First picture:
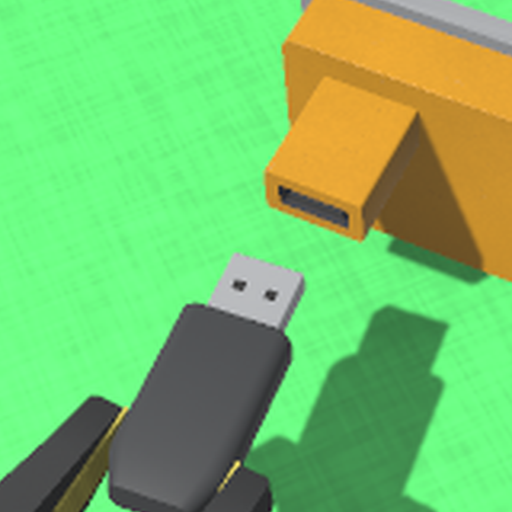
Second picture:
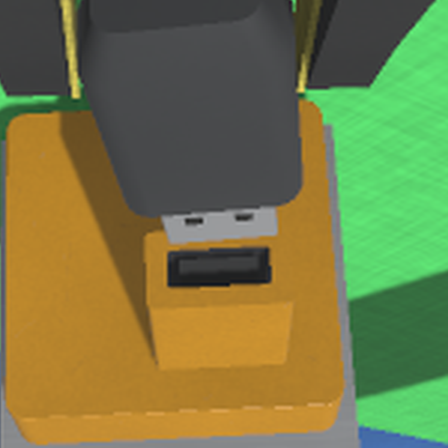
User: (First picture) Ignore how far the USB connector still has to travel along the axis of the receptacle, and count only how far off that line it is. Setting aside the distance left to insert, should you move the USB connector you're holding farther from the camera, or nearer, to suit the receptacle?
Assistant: Farther
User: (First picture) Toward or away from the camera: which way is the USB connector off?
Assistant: Toward the camera
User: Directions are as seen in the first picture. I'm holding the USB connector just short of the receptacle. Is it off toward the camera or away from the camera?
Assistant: It's off toward the camera.
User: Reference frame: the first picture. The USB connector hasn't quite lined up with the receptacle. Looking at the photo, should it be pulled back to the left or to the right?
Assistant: It should be pulled back to the right.
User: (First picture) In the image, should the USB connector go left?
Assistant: No
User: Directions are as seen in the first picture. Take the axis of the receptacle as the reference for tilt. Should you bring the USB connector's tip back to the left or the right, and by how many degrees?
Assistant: The right, 4°
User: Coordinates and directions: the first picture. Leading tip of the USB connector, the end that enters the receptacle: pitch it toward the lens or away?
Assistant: Toward the lens
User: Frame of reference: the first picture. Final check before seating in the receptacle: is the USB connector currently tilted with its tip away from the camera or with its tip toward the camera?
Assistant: It is tilted with its tip 3° away from the camera.
